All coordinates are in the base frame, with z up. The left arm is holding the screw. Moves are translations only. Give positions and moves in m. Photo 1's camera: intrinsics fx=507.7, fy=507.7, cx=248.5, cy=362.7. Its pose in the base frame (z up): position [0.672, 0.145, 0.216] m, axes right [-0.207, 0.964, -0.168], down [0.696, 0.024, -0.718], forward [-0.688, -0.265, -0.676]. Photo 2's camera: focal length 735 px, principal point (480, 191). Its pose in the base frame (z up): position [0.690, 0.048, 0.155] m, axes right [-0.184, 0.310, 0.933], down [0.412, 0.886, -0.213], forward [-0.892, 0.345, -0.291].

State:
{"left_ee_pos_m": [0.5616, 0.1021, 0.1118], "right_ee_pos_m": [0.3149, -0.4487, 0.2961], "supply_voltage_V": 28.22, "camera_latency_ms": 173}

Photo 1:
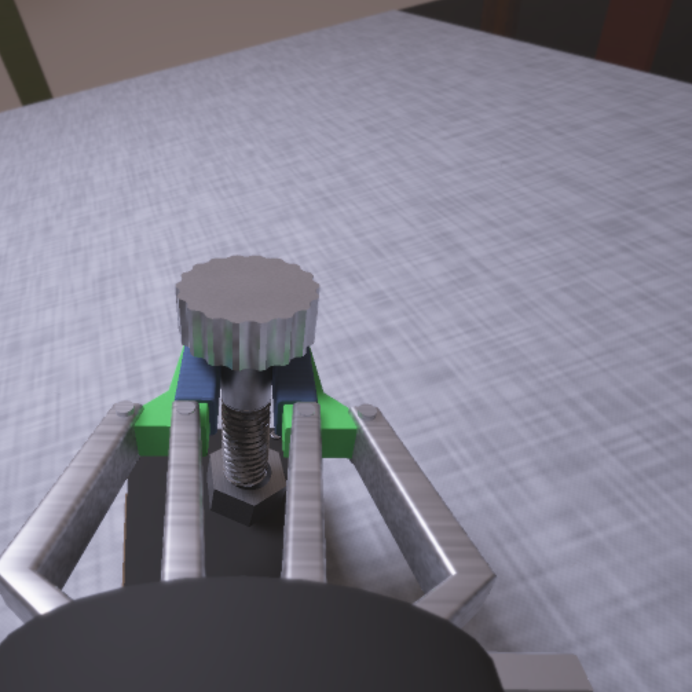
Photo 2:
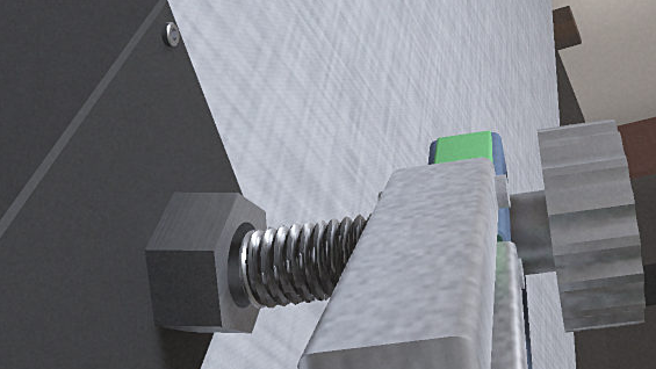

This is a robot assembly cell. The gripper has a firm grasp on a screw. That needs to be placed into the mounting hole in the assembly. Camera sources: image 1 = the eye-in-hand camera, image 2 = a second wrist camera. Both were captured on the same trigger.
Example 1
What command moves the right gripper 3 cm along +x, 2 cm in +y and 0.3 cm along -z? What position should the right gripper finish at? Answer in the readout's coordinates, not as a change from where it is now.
[0.3449, -0.4287, 0.2931]

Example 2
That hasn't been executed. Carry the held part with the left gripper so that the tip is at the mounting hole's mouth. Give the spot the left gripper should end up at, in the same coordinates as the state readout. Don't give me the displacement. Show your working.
Now at [0.5616, 0.1021, 0.1118]
Move by [-0.0026, -0.0003, -0.0036]
x: 0.5616 - 0.0026 = 0.5590
y: 0.1021 - 0.0003 = 0.1018
z: 0.1118 - 0.0036 = 0.1082
So: [0.5590, 0.1018, 0.1082]
